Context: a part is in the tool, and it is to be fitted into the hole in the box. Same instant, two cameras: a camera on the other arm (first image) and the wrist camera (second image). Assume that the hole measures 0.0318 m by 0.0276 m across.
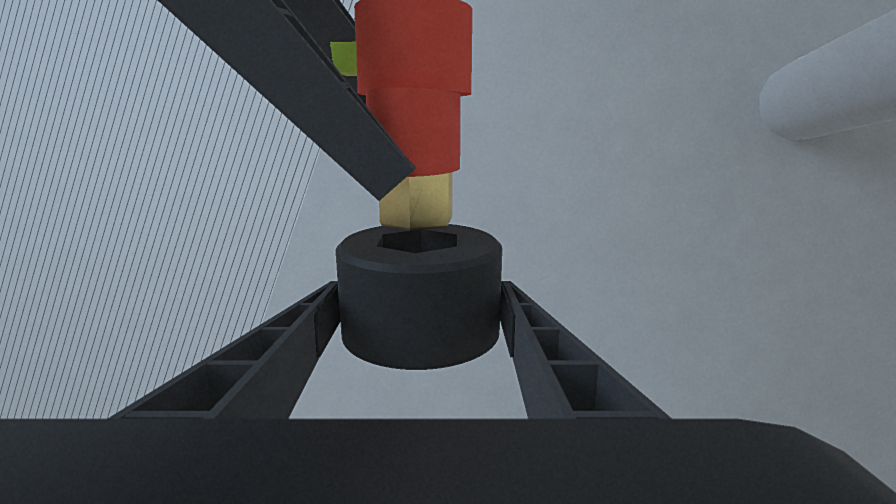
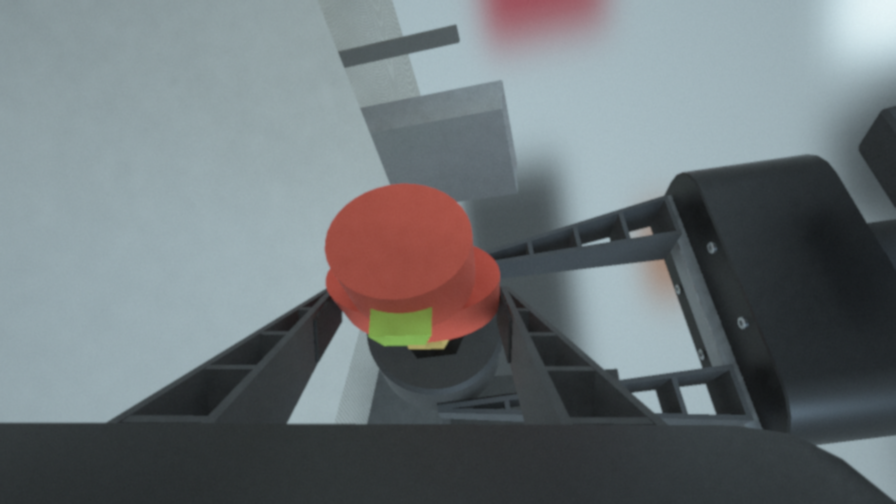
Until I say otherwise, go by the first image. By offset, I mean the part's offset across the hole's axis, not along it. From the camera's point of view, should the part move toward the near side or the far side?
Toward the near side.

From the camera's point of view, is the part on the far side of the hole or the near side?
The far side

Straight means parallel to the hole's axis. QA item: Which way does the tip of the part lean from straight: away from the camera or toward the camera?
The tip leans 3° toward the camera.

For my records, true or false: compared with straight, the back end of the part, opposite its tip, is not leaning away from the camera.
False
